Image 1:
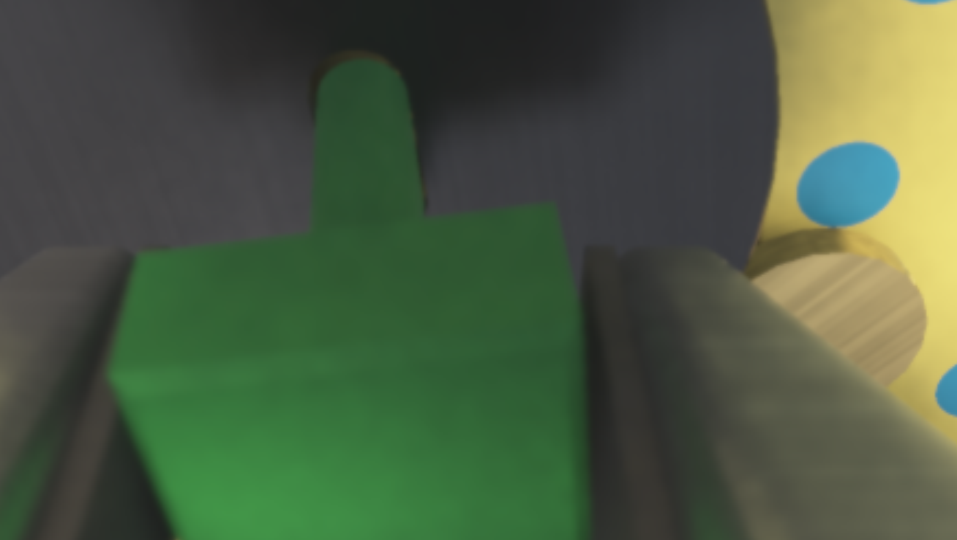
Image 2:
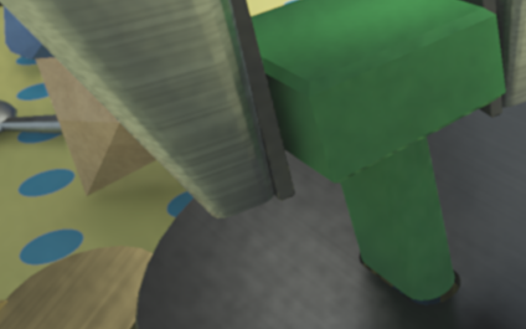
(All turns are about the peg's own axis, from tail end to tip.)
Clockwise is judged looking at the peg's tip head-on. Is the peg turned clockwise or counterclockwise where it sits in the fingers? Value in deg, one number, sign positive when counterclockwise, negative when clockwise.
-6
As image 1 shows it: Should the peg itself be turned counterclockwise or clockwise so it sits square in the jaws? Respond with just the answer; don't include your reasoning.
clockwise
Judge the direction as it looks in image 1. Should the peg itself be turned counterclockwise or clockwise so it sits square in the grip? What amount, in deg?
clockwise, 6°
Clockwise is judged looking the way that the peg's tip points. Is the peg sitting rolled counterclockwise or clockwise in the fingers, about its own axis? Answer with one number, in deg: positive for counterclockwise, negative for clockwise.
6
